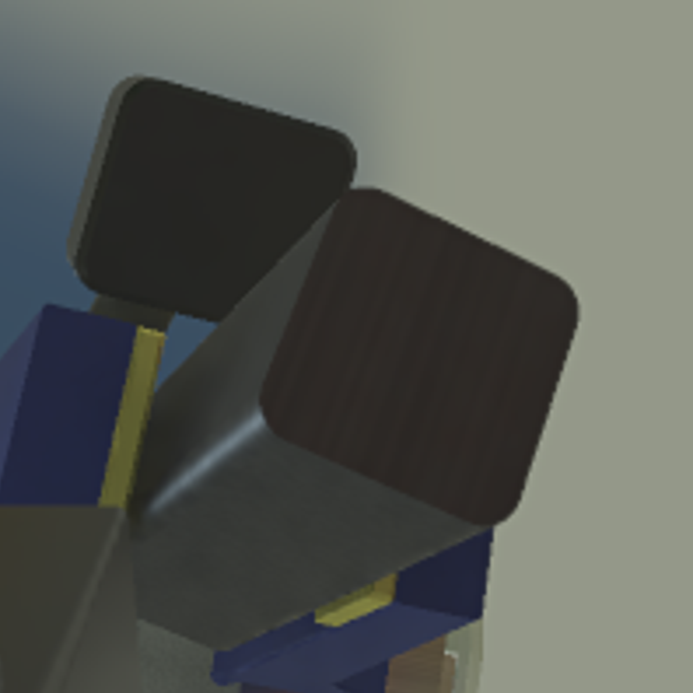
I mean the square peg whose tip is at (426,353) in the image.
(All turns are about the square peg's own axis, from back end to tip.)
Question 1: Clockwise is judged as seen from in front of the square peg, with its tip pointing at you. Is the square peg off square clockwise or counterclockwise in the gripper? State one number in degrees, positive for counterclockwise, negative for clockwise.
-11
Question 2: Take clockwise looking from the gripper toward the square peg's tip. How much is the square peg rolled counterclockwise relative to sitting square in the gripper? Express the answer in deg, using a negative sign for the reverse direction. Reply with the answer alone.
11
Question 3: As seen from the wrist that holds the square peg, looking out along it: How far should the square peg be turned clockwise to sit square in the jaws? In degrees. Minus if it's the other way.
11
